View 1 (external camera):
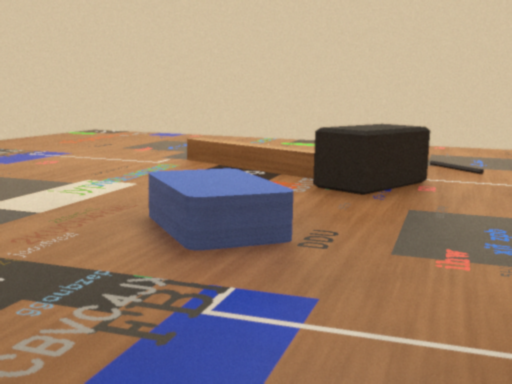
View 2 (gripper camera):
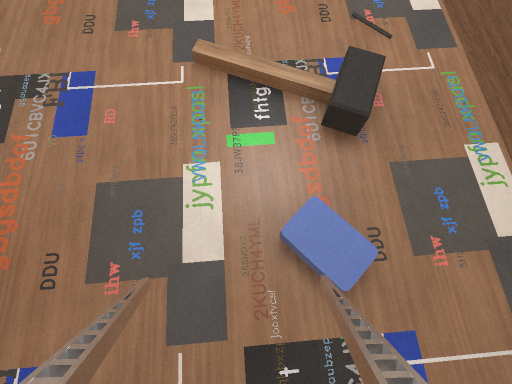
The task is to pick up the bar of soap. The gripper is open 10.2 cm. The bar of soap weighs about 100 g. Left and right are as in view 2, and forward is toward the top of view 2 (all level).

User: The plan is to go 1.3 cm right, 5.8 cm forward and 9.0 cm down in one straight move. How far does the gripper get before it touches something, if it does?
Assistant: All the way
